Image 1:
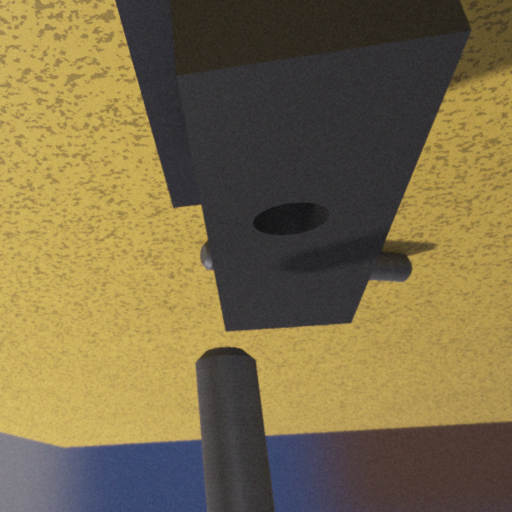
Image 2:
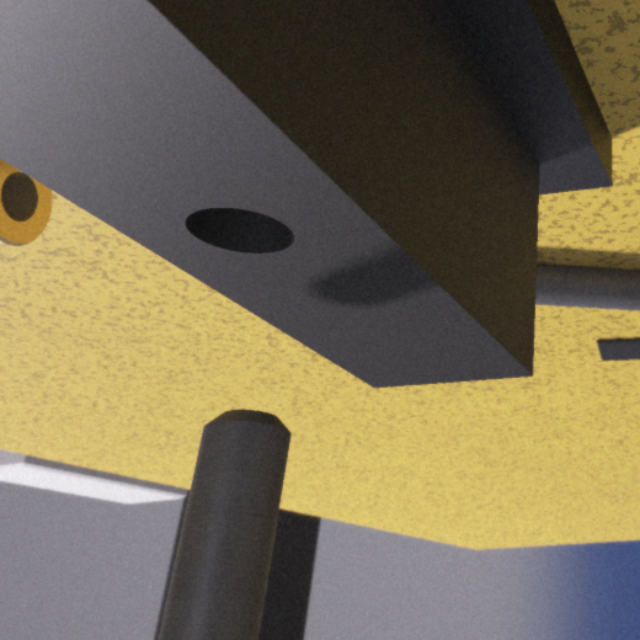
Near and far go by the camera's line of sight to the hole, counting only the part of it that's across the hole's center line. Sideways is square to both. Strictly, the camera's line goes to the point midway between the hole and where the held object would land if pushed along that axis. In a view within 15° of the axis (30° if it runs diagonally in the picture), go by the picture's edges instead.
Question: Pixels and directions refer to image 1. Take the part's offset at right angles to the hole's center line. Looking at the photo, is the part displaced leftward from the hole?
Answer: Yes
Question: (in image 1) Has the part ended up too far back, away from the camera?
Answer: Yes
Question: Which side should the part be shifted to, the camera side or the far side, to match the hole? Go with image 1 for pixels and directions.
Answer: The camera side, 22.7 mm.
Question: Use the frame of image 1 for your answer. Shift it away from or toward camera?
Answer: Toward
